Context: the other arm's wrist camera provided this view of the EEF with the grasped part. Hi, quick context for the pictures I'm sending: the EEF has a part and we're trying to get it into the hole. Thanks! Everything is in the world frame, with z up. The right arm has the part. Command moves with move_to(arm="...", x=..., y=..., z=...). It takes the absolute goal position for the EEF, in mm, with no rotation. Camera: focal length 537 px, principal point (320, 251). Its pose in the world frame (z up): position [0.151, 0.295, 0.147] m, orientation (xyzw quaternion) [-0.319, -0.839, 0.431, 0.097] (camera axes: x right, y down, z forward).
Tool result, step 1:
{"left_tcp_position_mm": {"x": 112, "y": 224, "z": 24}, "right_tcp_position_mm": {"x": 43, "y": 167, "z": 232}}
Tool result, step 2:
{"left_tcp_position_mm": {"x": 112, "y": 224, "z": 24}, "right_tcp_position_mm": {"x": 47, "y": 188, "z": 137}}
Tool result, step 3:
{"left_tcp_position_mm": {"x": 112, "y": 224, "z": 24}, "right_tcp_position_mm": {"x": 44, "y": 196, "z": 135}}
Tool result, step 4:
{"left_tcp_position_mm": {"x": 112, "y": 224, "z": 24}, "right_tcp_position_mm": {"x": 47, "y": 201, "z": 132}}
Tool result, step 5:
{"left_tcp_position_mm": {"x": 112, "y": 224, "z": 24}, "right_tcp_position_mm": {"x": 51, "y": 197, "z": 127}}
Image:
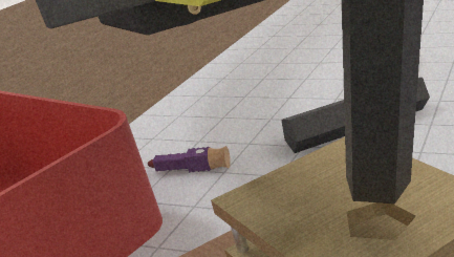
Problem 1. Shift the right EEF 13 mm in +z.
move_to(arm="right", x=51, y=197, z=140)
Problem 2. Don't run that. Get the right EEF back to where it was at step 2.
move_to(arm="right", x=47, y=188, z=137)
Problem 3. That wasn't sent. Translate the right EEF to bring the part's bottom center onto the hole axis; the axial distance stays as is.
move_to(arm="right", x=53, y=199, z=127)
